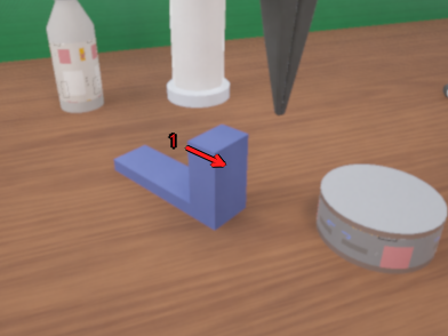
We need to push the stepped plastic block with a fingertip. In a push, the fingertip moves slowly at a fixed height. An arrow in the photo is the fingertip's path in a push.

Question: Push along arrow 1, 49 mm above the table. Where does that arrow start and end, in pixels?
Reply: From (187, 148) to (223, 164)

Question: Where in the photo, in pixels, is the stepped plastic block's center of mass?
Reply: (194, 176)

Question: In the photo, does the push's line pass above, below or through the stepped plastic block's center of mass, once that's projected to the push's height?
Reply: Through it

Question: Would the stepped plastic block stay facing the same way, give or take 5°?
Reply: Yes.
